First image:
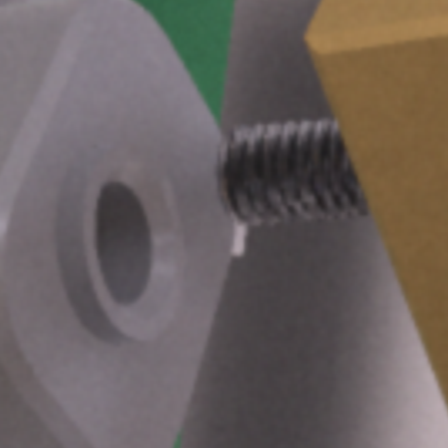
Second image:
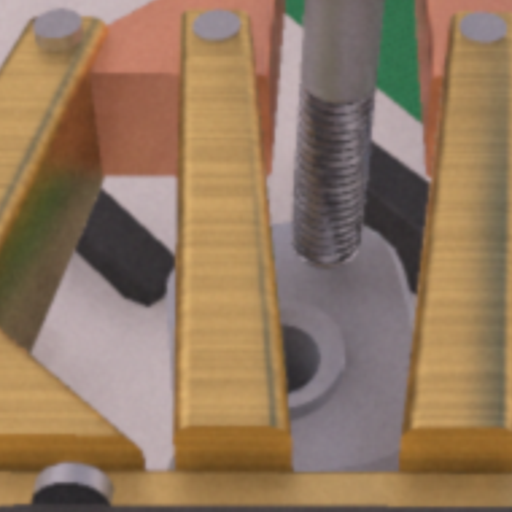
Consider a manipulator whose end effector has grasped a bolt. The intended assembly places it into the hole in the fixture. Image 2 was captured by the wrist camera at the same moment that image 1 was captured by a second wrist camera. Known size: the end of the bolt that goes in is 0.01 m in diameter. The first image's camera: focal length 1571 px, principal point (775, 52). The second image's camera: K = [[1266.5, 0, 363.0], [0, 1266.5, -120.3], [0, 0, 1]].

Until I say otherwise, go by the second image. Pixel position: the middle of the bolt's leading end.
(325, 242)
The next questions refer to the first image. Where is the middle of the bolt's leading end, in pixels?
(236, 176)
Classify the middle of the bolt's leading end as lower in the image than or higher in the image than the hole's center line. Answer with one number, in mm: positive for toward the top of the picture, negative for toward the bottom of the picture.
+4
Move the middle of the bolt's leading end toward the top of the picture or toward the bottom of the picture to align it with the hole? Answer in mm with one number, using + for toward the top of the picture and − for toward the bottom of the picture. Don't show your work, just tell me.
-4
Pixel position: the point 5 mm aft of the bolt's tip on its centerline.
(286, 172)
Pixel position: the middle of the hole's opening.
(137, 240)
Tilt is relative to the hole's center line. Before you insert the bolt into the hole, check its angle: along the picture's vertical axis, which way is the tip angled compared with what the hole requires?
Up
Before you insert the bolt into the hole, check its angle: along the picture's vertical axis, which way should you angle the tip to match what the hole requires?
Down
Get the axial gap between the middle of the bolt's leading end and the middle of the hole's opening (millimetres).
2 mm
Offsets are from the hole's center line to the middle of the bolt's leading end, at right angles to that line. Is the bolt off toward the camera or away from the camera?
away from the camera
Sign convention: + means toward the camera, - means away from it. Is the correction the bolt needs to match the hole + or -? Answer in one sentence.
The correction is +.
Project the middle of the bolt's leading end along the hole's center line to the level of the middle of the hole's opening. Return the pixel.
(217, 179)
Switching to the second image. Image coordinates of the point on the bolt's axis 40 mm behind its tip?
(343, 19)
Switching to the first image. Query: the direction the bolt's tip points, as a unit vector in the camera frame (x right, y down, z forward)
[-0.99, 0.09, 0.08]
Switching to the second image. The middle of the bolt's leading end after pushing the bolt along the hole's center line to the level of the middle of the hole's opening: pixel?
(325, 252)
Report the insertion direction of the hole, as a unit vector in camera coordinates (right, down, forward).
[-0.01, 0.85, 0.52]
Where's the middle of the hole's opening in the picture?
(278, 351)
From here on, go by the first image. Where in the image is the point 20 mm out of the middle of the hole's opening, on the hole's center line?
(358, 208)
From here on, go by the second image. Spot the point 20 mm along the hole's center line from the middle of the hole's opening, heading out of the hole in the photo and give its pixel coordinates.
(275, 242)
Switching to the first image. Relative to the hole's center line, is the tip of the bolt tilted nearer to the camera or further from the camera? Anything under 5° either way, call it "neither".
neither
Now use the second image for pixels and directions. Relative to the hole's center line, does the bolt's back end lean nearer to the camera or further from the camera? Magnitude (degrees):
nearer, 1.4°
